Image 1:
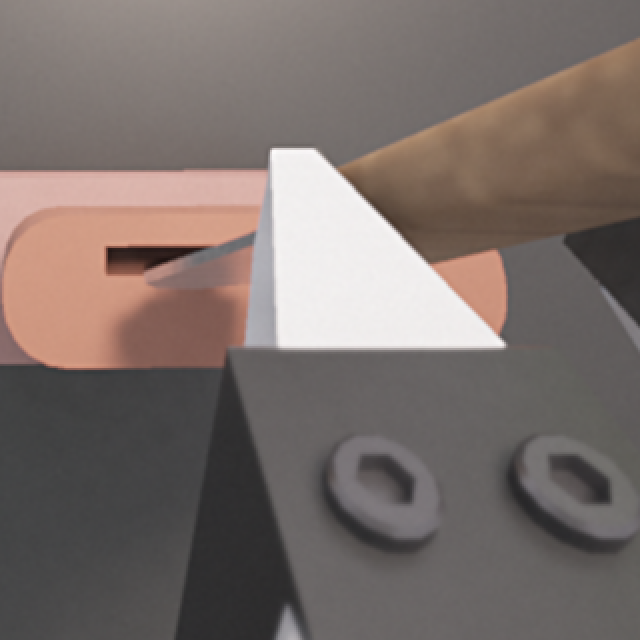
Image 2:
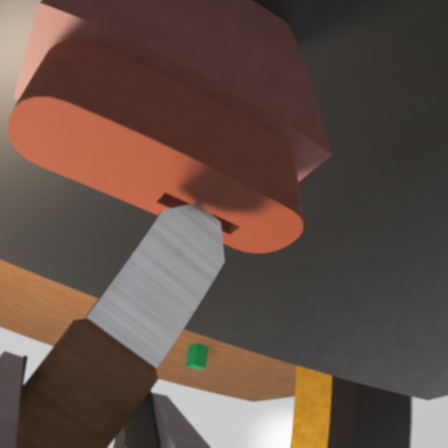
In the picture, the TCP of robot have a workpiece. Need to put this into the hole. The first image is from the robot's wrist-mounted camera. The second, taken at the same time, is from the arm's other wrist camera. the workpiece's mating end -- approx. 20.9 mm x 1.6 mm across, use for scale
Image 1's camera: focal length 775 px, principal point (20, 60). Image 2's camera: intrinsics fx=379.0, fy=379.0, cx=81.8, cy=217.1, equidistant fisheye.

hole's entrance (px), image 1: (178, 260)
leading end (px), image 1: (178, 286)
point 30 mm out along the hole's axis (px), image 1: (230, 290)
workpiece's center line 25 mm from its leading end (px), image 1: (270, 257)
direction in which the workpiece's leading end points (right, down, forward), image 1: [-0.32, 0.41, 0.85]
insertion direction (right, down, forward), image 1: [-0.02, 0.13, 0.99]
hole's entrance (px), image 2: (199, 214)
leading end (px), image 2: (208, 212)
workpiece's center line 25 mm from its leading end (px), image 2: (157, 292)
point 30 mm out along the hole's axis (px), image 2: (187, 320)
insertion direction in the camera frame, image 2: [0.24, -0.81, 0.53]
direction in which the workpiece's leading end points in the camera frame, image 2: [0.59, -0.75, 0.28]
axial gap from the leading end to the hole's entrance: 2 mm
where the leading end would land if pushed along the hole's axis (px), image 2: (208, 208)
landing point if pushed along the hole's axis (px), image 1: (176, 284)
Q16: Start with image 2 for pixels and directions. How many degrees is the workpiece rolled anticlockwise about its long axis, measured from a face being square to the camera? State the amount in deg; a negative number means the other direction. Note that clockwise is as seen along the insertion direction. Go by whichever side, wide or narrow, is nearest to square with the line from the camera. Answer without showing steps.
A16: -17
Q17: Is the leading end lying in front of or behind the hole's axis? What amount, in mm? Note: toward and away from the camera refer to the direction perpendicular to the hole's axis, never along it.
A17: in front, 3 mm
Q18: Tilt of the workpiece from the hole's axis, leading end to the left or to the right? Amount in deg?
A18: right, 24°
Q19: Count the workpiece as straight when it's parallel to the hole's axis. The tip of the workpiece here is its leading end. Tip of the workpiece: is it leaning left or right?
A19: Right.
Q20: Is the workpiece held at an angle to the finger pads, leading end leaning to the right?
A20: yes
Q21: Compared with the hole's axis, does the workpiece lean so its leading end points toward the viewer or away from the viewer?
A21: toward
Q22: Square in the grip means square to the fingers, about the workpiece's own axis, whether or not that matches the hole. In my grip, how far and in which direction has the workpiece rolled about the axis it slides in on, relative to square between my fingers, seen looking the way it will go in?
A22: 3° counterclockwise
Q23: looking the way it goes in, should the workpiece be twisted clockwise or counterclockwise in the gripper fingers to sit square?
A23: clockwise
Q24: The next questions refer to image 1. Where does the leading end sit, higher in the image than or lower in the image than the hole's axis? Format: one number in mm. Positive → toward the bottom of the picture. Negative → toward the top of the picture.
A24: 4
